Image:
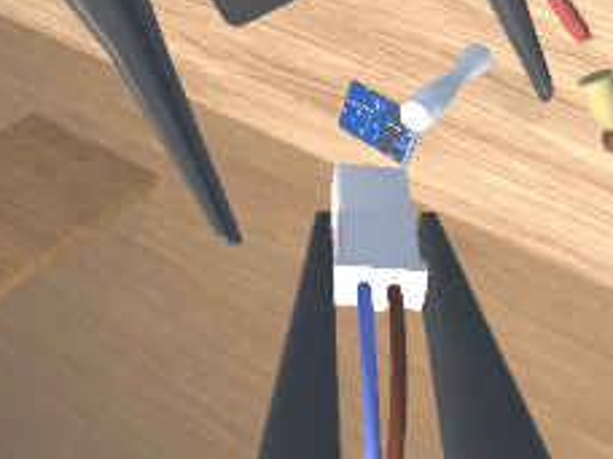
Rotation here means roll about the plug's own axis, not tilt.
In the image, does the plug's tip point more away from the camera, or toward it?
Away
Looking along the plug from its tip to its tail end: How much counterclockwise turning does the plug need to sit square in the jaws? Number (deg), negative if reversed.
-5
